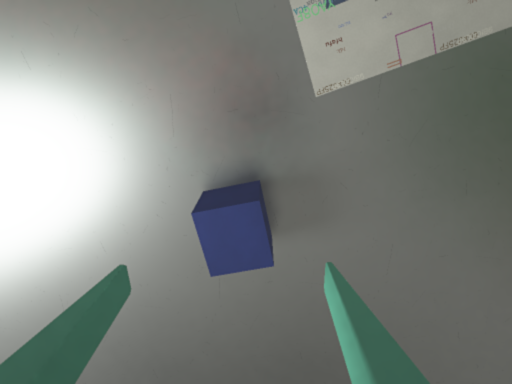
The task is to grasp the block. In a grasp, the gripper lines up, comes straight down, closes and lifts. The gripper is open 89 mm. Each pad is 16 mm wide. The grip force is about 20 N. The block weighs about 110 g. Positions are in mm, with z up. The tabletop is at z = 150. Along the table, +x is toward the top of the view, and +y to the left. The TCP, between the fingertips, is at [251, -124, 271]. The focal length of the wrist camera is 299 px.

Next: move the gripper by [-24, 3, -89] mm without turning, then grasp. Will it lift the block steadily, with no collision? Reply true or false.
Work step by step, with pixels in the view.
Open fingertips: [178, 232] and [294, 231]
Their height above the table: 32 mm
Way in: clear.
The fingers overlap it by 14 mm from their tips.
Width at the pads: 51 mm
Once gripped, the pads press on it about 10° from head-on.
Weight: about 110 g
Center of mass: [236, 226], 0 mm horizontally from the middle of where it's gripped
The pads can hold that.
Answer: true

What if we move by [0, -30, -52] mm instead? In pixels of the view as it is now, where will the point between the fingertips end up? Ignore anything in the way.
[284, 225]

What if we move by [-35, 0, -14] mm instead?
[230, 315]

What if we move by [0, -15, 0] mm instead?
[260, 276]

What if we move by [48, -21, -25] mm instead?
[271, 160]
